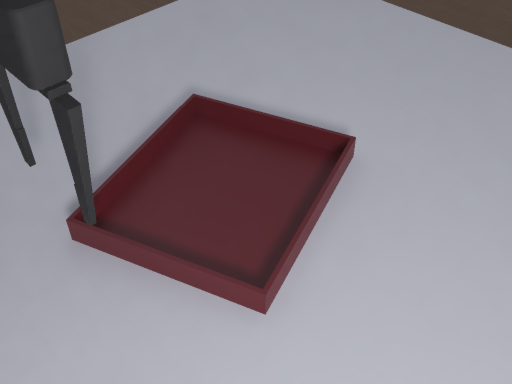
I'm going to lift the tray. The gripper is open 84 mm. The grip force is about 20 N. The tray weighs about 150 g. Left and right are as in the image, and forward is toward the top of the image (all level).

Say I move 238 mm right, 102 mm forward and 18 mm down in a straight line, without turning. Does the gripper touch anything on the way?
No.
